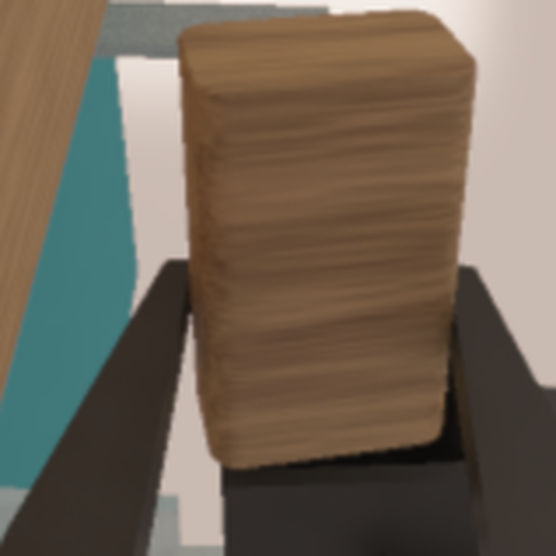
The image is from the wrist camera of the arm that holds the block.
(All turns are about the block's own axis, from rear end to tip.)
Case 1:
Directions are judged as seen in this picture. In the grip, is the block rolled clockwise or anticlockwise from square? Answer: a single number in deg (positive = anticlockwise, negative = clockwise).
14

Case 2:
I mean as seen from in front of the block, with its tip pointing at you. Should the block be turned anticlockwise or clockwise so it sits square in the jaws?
Anticlockwise

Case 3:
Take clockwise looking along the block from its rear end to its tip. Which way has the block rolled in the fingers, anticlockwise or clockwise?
Anticlockwise
